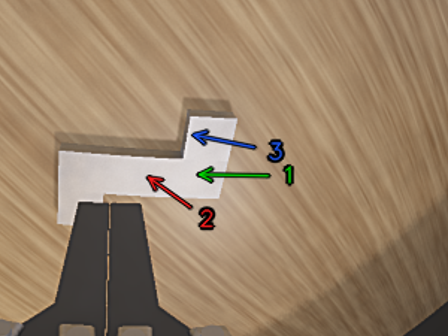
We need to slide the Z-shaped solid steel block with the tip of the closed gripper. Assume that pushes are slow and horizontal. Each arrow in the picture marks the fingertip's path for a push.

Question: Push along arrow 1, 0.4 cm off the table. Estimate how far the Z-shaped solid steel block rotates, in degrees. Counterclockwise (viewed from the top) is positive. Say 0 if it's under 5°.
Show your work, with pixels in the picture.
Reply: The push goes from (268, 175) to (199, 174).
In the picture, it goes mostly left.
The center of mass is at (142, 172).
The push's line passes through the center of mass.
Pushing left, through the center of mass, slides it with almost no turn.
Answer: 0
